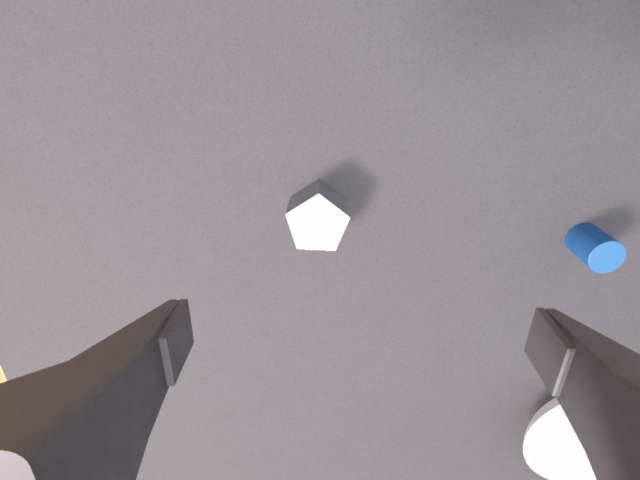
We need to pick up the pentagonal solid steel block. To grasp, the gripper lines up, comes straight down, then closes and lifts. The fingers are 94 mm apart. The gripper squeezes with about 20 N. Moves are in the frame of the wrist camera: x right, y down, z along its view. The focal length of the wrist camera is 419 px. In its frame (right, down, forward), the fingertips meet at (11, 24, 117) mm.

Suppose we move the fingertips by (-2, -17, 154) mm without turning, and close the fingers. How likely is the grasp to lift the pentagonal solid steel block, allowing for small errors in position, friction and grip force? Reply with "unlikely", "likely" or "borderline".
unlikely

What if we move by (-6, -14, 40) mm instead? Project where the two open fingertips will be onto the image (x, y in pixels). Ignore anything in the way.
(208, 261) and (459, 267)

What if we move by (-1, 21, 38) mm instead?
(220, 357) and (474, 364)
